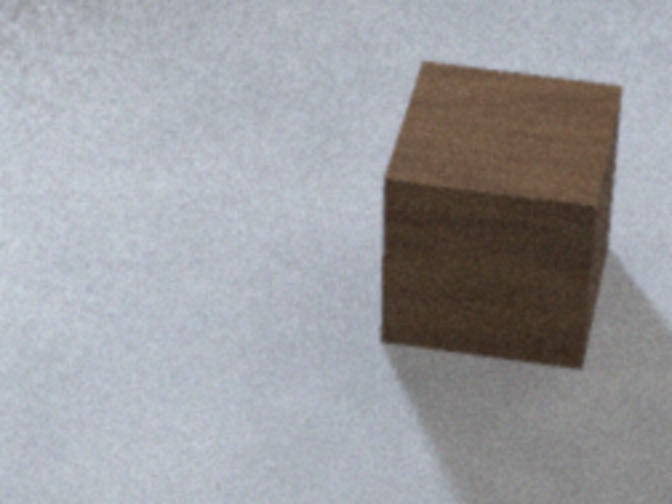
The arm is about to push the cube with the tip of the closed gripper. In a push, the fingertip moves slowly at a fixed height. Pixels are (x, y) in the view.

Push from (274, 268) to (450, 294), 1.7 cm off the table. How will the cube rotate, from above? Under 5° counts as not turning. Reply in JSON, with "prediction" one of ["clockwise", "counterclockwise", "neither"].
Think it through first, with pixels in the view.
In the view, it goes mostly right.
The center of mass is at (501, 213). Projected to the push's height, it's at (500, 240).
The push's line passes below the center of mass.
Pushing right, below the center of mass, turns it counterclockwise.
Answer: {"prediction": "counterclockwise"}
